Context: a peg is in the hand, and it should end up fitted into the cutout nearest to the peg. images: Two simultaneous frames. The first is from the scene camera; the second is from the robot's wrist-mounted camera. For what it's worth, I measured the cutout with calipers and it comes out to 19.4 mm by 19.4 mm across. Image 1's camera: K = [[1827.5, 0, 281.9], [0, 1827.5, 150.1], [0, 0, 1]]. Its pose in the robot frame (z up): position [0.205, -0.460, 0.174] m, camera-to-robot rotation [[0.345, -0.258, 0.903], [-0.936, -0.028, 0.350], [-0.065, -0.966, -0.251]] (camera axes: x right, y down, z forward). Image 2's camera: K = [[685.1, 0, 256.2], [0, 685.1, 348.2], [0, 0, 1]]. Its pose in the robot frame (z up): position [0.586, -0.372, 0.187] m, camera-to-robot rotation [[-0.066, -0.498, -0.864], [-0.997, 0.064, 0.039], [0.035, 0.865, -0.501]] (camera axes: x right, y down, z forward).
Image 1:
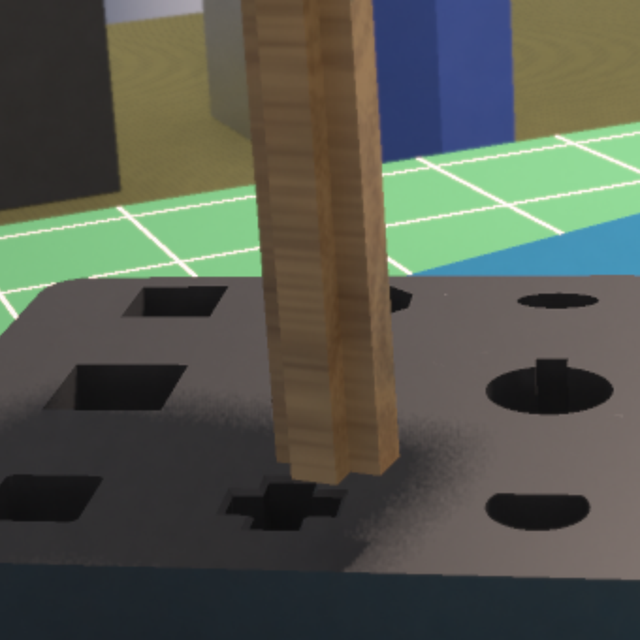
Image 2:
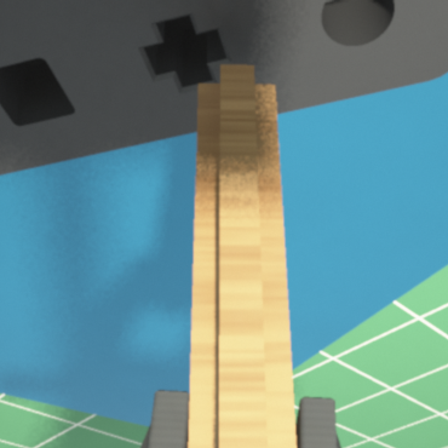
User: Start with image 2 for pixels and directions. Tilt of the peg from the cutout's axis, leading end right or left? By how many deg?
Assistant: 1 deg right
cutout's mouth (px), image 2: x=185, y=55
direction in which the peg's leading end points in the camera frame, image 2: [-0.02, -0.86, 0.51]
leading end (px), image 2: x=236, y=97
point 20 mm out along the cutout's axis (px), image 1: x=275, y=394
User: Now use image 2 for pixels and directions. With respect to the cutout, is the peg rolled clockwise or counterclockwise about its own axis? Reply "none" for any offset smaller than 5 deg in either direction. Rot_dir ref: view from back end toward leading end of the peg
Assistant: clockwise
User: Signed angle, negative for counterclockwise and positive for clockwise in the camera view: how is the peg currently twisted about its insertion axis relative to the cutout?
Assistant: 16°
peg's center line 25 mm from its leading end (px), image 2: x=237, y=170
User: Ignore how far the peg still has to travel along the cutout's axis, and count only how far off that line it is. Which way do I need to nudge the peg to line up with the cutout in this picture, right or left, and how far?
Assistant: Left, 12.8 mm
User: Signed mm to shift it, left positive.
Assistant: 12.8 mm
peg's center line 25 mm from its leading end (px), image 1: x=328, y=316
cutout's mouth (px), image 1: x=282, y=502
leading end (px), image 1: x=337, y=459
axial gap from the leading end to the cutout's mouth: 11.3 mm
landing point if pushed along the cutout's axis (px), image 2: x=235, y=67
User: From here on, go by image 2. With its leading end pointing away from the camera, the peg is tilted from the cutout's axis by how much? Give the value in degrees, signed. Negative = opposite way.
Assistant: 0
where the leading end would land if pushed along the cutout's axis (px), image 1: x=341, y=521
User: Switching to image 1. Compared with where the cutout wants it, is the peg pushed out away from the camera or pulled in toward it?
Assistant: Pulled in
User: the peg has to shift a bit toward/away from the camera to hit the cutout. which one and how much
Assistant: away, 8.8 mm
